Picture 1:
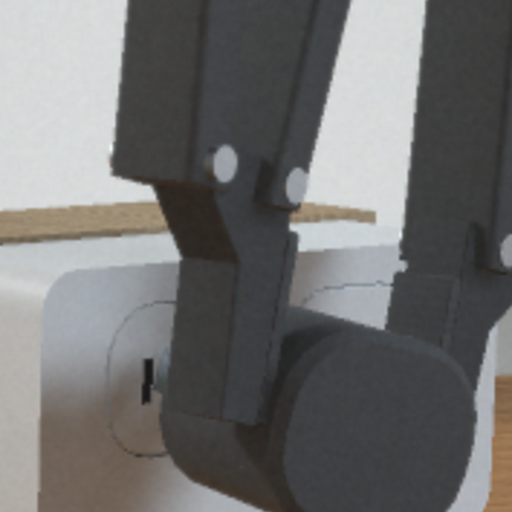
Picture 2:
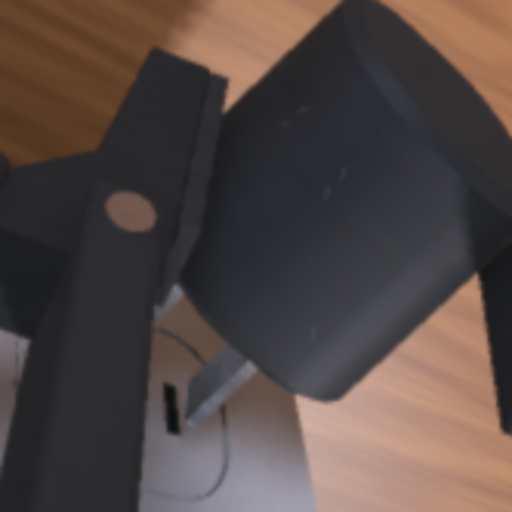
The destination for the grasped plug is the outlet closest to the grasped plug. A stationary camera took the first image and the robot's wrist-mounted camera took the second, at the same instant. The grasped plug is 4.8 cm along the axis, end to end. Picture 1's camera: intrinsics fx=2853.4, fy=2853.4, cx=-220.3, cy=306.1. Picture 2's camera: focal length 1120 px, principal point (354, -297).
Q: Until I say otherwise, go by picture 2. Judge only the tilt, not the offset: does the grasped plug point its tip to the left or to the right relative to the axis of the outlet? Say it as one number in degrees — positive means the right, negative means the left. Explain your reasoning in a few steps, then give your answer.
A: Tip at (150, 373)
30 mm back along its center line: (332, 201)
If it were straight, that would be at (290, 180)
The difference has a component of 47.1 px to the right
At about 8.99 px/mm, that's 47.1 / 8.99 = 5.2 mm
Its tail end leans asin(5.2 / 30) = 10° that way, so its tip points to the left
Final answer: -10

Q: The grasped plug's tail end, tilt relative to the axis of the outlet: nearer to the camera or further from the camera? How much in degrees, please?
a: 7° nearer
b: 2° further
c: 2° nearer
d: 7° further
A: d

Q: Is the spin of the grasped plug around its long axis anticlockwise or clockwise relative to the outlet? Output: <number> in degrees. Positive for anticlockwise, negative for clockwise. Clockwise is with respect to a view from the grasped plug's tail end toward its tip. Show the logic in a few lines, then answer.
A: Across its tip, its midline runs from (106, 336) to (194, 410)
Matched to the outlet, that would run from (105, 348) to (193, 398)
So it's rolled about 14° clockwise
Final answer: -14

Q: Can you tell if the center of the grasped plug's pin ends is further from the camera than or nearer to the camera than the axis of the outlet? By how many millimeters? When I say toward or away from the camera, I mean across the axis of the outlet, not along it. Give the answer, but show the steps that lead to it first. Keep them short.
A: Picture 2: tip at (150, 373), outlet at (125, 395)
Picture 1: tip at (198, 377), outlet at (181, 377)
Let g be the gap along the axis, d the offset away from picture 2's camera, and s the offset to the right in picture 2
s ≈ 0.9 mm
In picture 2 it looks 3.3 mm out along the axis: 0.76 g + 0.65 d = 3.3
In picture 1 it looks -0.5 mm across the axis (down is positive): 0.95 d - 0.32 s = -0.5
Solving: g = 4.5 mm, d = -0.2 mm
Final answer: 0.2 mm nearer

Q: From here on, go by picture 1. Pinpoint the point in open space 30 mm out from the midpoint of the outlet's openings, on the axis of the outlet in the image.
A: (324, 408)

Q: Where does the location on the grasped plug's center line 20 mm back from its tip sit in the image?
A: (268, 402)

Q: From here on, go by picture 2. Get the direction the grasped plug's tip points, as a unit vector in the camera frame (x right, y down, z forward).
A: [-0.71, 0.70, 0.06]

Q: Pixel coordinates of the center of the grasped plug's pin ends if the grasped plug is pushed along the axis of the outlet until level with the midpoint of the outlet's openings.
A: (130, 401)

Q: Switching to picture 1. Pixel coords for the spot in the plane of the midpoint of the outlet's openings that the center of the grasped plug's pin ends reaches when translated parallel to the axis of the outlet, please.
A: (177, 373)
